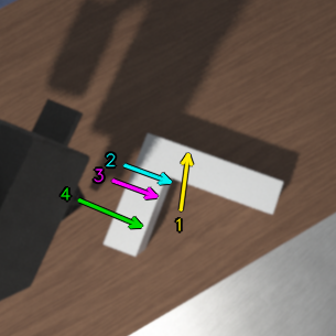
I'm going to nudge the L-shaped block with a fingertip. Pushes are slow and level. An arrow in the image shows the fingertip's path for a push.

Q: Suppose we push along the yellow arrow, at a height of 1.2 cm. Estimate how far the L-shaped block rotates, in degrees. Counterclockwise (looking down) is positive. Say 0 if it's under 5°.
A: 0
